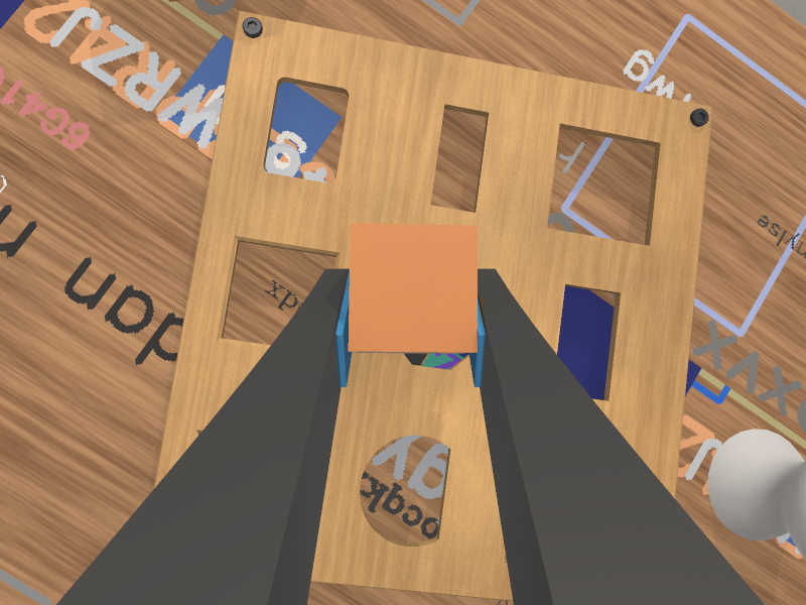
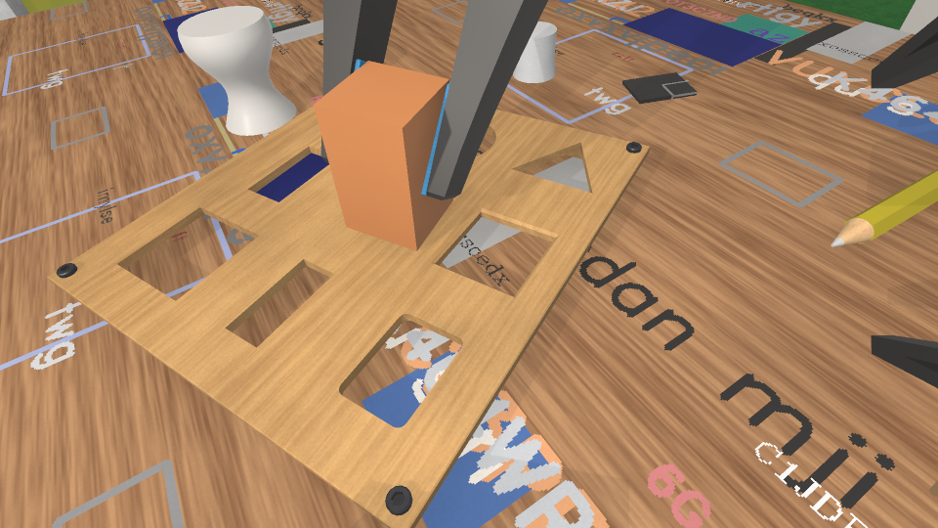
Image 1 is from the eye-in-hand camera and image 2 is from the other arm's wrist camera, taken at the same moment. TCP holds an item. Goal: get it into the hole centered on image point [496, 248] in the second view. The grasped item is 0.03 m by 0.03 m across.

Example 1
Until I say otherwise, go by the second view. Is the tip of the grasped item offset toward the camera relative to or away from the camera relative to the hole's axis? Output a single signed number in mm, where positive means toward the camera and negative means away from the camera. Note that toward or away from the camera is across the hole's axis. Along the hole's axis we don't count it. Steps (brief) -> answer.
Tip at (401, 213), hole at (496, 248)
Gap along the axis ≈ 2.6 mm
Pushed straight in, it lands at (402, 218)
Its miss has a component of 42.5 px away from the camera
Scale that way ≈ 1.81 px/mm
Offset = 42.5 / 1.81 = 23.5 mm
=> -23.5
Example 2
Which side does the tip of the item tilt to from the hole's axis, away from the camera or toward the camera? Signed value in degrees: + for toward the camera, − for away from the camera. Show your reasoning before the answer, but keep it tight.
If it were straight, the item would be seen about 51° from end-on
It's seen about 48° from end-on
Its tail end leans 51 - 48 = 3° toward the camera, so its tip points away from the camera
=> -3
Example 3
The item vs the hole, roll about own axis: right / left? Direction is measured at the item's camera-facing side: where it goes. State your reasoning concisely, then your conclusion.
Across its tip, its midline runs from (367, 202) to (436, 224)
Matched to the hole, that would run from (370, 199) to (433, 227)
So it's rolled about 8° right
=> Right
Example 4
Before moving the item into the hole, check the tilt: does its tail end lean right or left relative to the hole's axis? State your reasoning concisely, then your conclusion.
Tip at (401, 213)
50 mm back along its center line: (383, 92)
If it were straight, that would be at (373, 89)
The difference has a component of 10.7 px right
At about 3.27 px/mm, that's 10.7 / 3.27 = 3.3 mm
Its tail end leans asin(3.3 / 50) = 4° that way, so its tip points left
=> Right
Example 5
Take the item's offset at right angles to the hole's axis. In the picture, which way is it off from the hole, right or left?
left
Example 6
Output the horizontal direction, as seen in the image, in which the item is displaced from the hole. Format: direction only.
left
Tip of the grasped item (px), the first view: (406, 306)
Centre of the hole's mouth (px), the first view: (279, 296)
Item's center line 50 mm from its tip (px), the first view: (413, 287)
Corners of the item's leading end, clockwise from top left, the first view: (360, 259), (453, 260), (453, 353), (358, 352)
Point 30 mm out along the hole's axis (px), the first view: (267, 285)
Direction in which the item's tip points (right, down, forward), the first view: [-0.04, 0.09, 1.00]
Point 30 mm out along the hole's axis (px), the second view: (493, 179)
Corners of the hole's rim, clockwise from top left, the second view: (481, 209), (555, 235), (514, 294), (434, 261)
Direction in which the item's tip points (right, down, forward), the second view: [0.00, 0.66, 0.75]
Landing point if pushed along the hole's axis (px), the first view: (405, 307)
